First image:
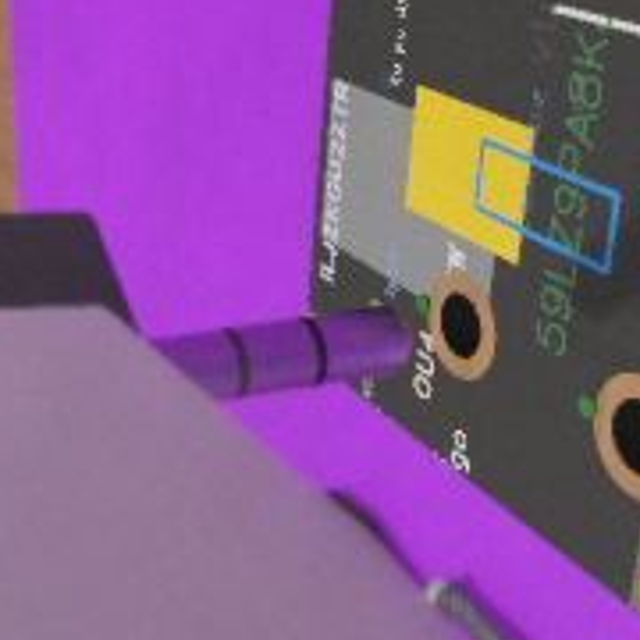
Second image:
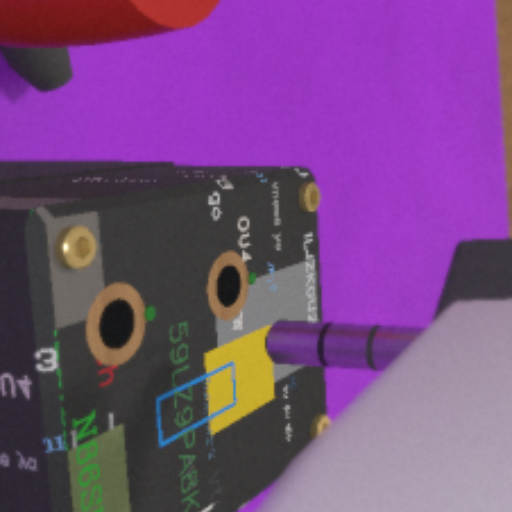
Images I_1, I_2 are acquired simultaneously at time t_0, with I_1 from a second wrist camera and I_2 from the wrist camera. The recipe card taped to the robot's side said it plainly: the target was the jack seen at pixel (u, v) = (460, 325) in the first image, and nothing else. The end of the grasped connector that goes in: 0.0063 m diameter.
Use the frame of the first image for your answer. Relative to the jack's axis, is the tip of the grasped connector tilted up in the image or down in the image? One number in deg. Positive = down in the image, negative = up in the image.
-1
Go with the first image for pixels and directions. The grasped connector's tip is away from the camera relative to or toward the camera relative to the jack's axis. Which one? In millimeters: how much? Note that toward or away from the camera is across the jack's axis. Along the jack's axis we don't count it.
Toward, 12.3 mm
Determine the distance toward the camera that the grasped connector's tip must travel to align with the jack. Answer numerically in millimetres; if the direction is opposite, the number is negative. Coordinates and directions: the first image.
-12.3
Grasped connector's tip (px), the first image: [398, 338]
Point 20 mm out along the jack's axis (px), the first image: [284, 349]
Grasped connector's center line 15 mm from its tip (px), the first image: [248, 360]
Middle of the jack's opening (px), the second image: [228, 285]
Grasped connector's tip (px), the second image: [273, 341]
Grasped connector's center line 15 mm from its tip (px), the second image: [366, 346]
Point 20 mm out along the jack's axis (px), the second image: [339, 292]
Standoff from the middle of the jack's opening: 14.9 mm
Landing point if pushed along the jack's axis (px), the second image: [187, 334]
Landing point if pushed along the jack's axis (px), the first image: [538, 319]
